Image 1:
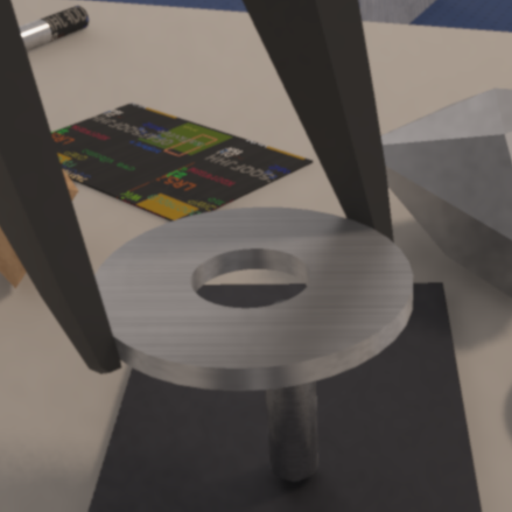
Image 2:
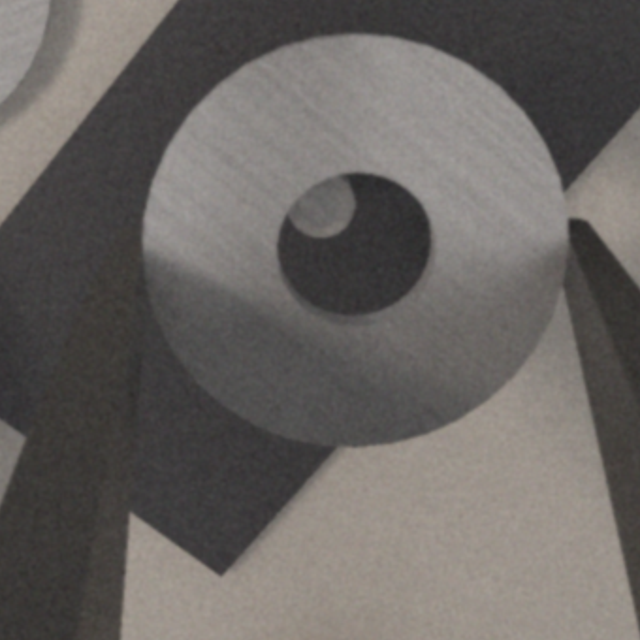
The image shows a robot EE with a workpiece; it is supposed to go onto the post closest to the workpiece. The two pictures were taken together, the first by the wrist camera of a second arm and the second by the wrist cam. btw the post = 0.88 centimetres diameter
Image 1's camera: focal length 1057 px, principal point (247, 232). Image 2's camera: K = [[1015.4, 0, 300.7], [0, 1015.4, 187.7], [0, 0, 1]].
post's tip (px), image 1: (287, 307)
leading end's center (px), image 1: (252, 298)
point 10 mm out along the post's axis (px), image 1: (284, 254)
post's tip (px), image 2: (321, 207)
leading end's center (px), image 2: (354, 242)
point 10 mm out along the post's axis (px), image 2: (325, 227)
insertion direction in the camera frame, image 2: [-0.03, -0.21, 0.98]
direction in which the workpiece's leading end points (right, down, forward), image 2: [-0.03, -0.21, 0.98]
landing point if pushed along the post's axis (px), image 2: (353, 239)
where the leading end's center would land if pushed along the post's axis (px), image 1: (252, 305)
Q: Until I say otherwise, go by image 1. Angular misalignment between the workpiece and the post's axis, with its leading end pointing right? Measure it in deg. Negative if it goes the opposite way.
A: 0.0
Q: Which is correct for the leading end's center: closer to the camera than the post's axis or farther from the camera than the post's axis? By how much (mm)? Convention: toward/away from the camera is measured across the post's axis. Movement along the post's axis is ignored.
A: 1.1 mm farther
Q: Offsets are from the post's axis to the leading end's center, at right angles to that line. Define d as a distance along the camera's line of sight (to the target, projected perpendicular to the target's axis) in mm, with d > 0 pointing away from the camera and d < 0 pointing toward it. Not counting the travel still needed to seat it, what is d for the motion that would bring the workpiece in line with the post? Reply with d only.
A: -1.1
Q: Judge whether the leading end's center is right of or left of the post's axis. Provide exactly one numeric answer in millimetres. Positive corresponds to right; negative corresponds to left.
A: -5.7
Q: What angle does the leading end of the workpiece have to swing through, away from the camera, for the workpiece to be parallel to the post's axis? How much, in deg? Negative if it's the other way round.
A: 0.0
